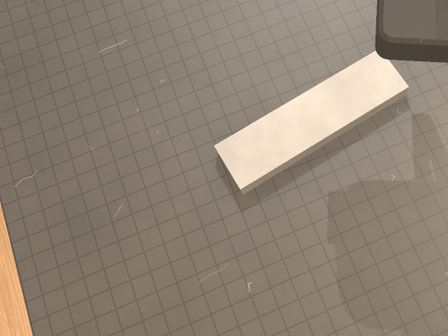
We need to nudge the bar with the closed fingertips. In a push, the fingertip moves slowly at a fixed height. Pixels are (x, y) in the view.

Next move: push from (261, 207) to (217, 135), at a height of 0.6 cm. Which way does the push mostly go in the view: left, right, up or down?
up

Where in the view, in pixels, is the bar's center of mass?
(313, 119)

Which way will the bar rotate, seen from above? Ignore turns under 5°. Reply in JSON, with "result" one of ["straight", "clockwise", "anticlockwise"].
{"result": "clockwise"}
